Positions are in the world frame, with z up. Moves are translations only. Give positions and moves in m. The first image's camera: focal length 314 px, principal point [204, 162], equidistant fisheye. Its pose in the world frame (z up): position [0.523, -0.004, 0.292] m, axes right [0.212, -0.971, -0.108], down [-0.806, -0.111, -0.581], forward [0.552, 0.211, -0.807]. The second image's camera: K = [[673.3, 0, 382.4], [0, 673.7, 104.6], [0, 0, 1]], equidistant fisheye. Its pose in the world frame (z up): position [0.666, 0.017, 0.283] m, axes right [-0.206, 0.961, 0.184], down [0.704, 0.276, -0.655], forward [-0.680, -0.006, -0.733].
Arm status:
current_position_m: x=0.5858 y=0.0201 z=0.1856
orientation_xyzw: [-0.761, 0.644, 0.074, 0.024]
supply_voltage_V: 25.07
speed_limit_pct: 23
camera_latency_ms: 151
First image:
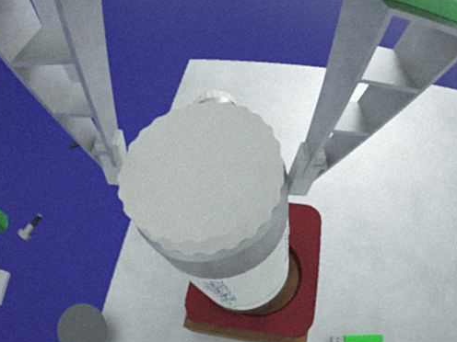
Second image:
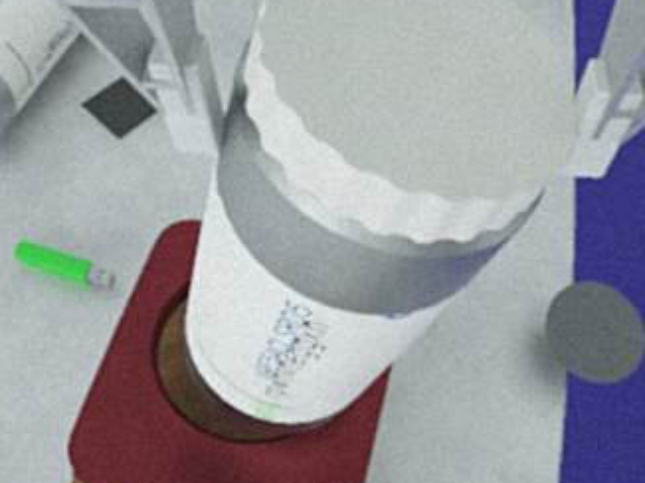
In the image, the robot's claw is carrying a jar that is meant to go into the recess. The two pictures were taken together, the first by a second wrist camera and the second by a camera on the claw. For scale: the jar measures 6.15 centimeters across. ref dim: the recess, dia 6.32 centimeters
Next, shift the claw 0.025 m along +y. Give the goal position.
x=0.5858 y=0.0451 z=0.1856
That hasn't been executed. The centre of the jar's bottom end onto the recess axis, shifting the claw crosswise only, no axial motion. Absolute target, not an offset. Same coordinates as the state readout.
x=0.5879 y=0.0115 z=0.1856
